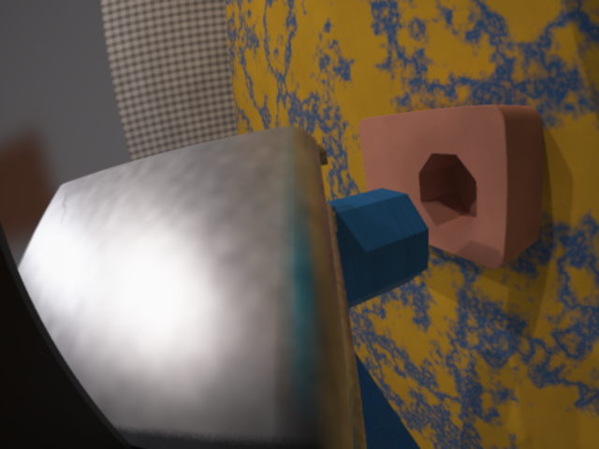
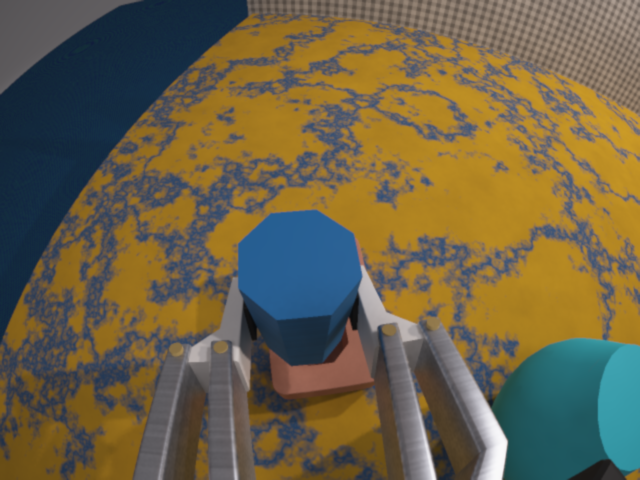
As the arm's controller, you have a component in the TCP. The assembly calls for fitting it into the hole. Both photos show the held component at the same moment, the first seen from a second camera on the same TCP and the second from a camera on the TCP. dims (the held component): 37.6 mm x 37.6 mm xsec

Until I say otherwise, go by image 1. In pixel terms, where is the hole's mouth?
(445, 192)
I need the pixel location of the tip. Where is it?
(396, 235)
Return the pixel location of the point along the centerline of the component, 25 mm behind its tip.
(344, 253)
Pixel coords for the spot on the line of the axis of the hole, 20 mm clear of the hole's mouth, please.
(417, 201)
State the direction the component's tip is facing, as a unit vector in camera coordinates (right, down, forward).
[0.91, -0.25, 0.32]
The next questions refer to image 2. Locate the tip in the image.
(302, 329)
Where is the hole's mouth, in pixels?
(317, 335)
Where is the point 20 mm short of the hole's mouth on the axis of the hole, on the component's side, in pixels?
(317, 326)
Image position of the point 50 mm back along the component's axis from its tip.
(300, 292)
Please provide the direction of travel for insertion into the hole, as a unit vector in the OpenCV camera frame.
[-0.02, 0.54, 0.84]
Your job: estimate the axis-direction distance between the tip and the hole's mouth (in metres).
0.0392 m
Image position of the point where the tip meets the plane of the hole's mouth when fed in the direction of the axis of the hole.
(304, 347)
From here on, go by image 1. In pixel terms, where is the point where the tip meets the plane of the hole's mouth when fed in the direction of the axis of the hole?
(456, 212)
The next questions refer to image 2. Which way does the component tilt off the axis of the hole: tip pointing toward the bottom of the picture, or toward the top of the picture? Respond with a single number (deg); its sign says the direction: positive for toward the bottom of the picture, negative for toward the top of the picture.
0
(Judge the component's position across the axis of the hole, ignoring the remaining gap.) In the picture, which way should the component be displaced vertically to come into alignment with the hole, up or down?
Up
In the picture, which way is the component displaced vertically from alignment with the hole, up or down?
Down
